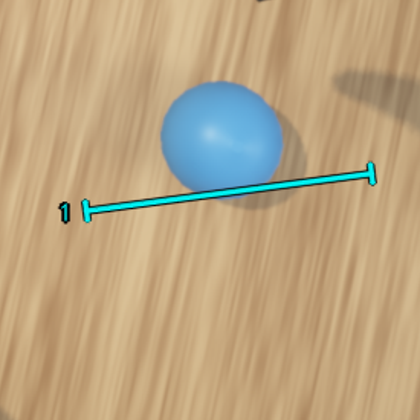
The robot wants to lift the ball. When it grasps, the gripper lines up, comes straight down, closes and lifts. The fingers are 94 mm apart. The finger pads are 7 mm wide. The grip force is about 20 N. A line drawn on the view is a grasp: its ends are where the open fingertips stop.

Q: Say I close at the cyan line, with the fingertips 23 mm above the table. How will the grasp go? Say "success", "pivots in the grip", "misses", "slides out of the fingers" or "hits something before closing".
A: slides out of the fingers
